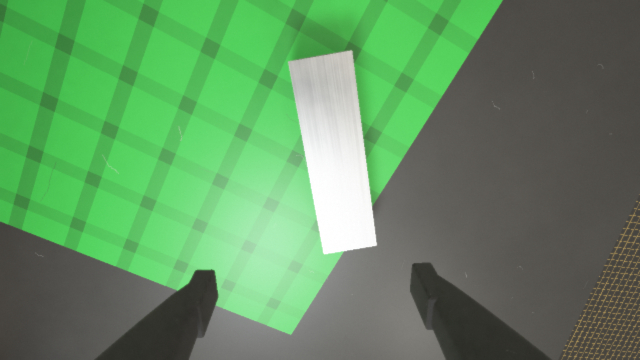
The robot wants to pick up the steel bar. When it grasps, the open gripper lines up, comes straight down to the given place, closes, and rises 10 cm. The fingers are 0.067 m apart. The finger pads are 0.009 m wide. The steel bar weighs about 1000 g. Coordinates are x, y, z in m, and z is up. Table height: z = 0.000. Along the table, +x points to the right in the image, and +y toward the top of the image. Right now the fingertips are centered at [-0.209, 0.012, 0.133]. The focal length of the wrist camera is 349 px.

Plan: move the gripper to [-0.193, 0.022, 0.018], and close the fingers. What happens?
It's held firmly, and lifts cleanly.

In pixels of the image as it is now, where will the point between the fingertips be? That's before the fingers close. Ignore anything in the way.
[336, 157]

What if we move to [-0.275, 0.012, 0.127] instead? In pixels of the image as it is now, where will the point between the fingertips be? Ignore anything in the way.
[129, 273]

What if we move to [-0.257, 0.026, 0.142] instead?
[157, 265]

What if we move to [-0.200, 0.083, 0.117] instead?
[341, 64]

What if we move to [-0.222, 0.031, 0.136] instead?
[275, 238]

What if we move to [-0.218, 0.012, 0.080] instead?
[294, 214]

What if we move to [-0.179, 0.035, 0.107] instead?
[389, 191]

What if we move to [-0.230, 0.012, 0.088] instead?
[267, 222]

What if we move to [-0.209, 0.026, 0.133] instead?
[314, 247]
